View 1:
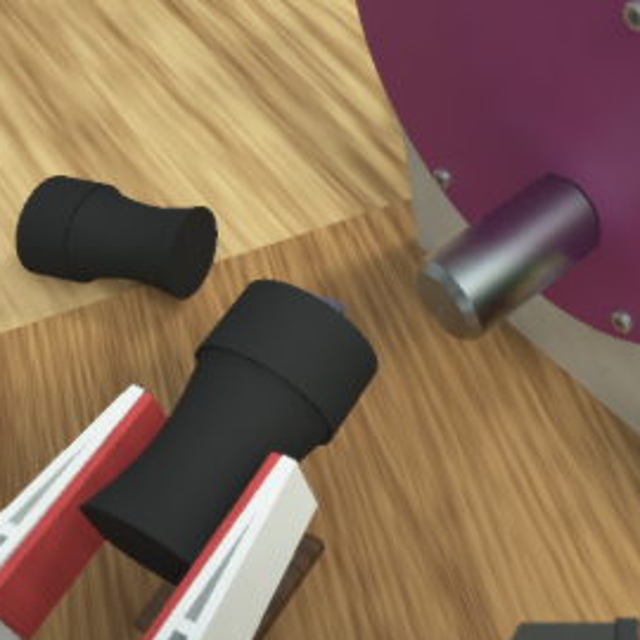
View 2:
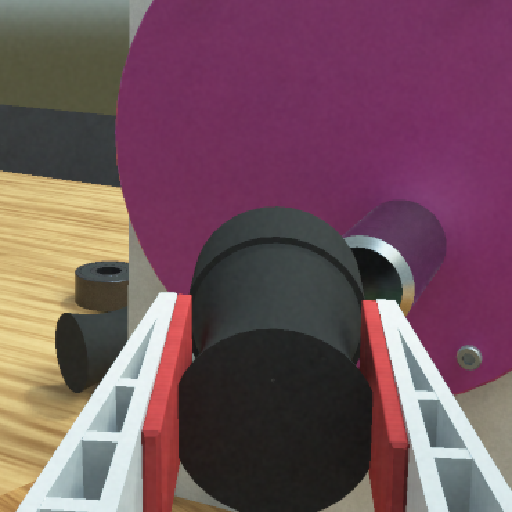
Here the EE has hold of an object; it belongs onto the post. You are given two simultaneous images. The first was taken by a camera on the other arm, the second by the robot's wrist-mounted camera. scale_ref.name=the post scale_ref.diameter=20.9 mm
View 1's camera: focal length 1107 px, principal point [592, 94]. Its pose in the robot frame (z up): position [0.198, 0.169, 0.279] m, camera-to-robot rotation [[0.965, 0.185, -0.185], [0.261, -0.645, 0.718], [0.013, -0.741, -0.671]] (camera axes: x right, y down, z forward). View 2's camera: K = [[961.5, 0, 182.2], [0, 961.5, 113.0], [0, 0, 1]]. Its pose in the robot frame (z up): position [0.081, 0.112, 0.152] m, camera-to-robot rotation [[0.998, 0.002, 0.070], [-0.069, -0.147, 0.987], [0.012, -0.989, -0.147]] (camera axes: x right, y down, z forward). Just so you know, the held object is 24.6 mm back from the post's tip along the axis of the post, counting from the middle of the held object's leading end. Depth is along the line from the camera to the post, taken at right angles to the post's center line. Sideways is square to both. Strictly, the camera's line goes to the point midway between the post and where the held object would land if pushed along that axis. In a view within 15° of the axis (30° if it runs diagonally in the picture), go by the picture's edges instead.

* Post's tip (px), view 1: [441, 306]
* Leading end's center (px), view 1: [312, 329]
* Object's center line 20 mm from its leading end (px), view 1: [251, 413]
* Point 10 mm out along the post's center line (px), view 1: [404, 334]
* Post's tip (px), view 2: [361, 287]
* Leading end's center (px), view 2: [276, 285]
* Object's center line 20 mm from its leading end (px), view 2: [275, 332]
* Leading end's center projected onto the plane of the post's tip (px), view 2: [316, 251]
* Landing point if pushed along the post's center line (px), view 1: [409, 261]
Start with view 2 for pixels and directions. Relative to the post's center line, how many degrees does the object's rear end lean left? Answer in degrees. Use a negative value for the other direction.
-19
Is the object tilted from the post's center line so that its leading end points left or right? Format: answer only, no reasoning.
Left
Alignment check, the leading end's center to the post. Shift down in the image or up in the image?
Down
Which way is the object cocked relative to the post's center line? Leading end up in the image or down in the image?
Up
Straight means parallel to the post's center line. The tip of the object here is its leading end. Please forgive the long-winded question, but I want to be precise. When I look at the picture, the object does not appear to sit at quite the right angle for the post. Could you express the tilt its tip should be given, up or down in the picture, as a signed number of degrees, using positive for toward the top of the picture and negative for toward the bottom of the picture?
-5°
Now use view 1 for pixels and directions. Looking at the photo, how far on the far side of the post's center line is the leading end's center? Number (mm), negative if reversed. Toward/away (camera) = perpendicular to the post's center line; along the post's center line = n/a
+0.4
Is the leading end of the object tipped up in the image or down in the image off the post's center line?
Up
